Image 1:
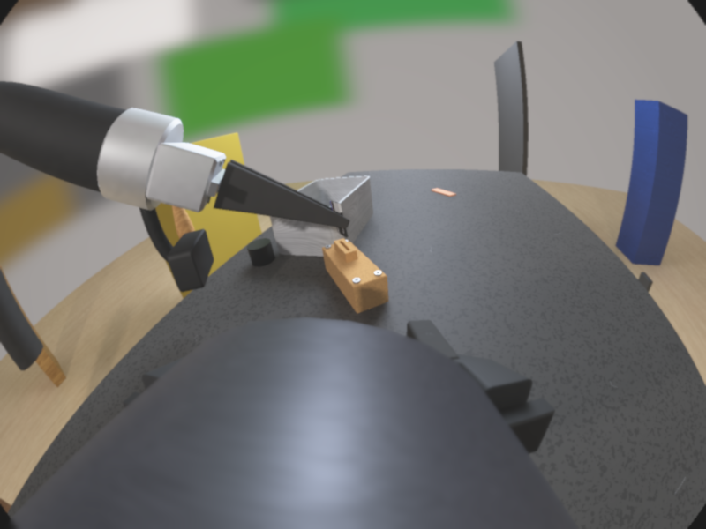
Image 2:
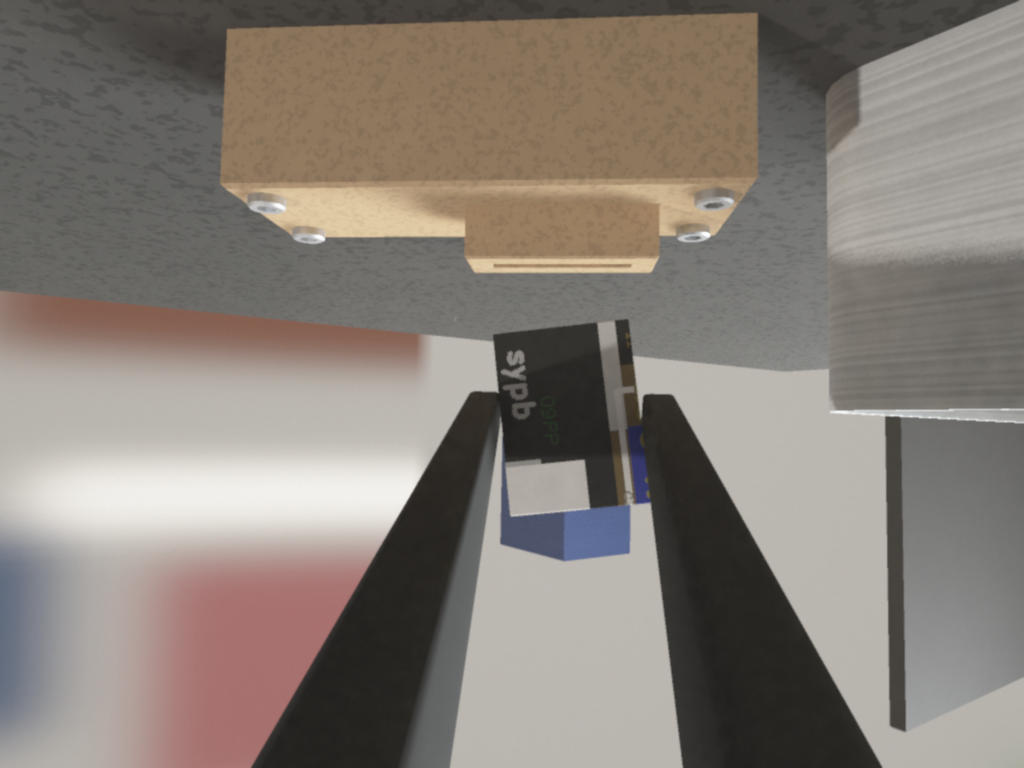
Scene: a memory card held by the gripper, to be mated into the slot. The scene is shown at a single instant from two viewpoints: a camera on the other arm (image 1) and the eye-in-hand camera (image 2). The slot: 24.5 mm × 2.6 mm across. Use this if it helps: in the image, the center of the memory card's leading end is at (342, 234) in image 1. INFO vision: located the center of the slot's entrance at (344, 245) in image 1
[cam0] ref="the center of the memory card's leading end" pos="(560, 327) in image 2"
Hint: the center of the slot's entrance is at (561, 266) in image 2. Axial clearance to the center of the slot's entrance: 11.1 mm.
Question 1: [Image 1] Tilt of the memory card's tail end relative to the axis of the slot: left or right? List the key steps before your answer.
Leading end at (342, 234)
30 mm back along its center line: (335, 204)
If it were straight, that would be at (338, 204)
The difference has a component of 2.8 px left
At about 1.12 px/mm, that's 2.8 / 1.12 = 2.5 mm
Its tail end leans asin(2.5 / 30) = 5° that way, so its leading end points right
Final answer: Left

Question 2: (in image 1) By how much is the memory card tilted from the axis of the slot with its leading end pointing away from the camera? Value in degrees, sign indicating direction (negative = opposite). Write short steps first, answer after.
If it were straight, the memory card would be seen about 67° from end-on
It's seen about 73° from end-on
Its tail end leans 73 - 67 = 6° away from the camera, so its leading end points toward the camera
Final answer: -6

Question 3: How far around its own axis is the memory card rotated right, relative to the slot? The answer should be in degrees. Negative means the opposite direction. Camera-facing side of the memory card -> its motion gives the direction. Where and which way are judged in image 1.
0
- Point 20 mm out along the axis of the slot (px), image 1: (341, 226)
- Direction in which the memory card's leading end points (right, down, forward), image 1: [0.22, 0.89, 0.40]
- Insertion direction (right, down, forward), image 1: [0.13, 0.86, 0.49]
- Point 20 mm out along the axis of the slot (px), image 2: (559, 377)
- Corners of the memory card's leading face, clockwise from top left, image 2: (492, 334), (628, 318), (627, 320), (493, 336)
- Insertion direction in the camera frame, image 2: [0.02, -1.00, 0.06]
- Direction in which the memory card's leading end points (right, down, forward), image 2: [-0.10, -0.99, 0.12]
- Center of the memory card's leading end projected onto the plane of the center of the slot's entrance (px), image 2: (561, 266)
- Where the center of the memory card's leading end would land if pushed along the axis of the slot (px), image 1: (344, 245)

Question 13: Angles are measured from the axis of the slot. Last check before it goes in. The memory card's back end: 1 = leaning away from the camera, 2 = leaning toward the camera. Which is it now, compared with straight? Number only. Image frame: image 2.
2

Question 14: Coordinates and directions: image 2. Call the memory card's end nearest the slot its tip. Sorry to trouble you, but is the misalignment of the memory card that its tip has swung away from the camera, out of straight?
Yes

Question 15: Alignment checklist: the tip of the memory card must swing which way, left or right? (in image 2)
right
